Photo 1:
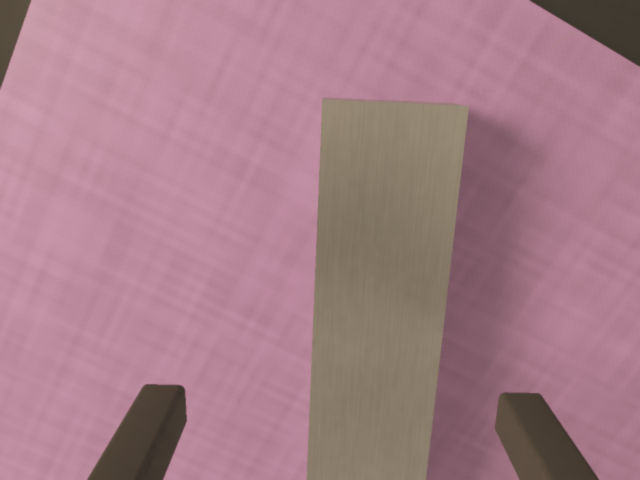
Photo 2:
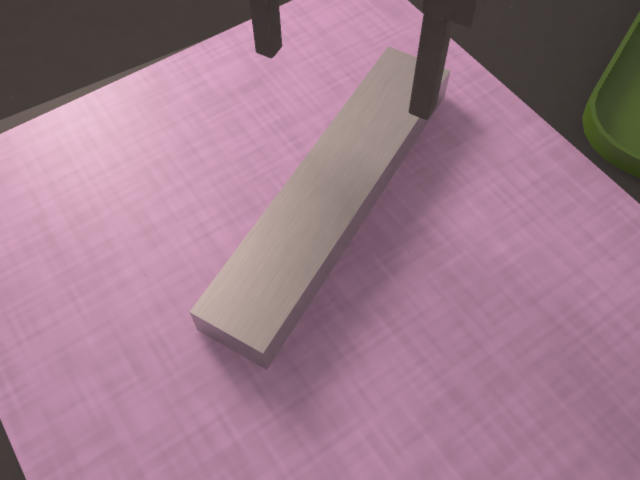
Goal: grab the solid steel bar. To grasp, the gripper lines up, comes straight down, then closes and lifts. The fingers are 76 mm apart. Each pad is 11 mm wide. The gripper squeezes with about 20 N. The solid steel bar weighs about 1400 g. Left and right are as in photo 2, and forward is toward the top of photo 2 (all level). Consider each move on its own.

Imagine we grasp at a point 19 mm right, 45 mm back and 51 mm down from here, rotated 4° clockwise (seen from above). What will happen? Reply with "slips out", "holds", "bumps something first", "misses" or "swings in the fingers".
bumps something first

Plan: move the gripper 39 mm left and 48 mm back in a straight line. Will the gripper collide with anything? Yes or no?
No

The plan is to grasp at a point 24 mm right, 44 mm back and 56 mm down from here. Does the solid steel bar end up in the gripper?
No.

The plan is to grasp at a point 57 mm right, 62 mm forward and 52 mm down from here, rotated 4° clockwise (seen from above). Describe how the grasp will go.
The fingers miss it, and close on air.

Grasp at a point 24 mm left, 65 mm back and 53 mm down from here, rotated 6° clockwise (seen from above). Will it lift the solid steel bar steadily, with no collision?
No

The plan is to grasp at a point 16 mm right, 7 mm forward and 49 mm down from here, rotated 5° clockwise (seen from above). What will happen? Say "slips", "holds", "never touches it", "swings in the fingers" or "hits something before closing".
swings in the fingers

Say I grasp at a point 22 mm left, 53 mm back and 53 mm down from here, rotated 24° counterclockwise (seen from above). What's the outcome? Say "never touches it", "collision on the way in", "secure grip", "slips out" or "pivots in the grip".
pivots in the grip
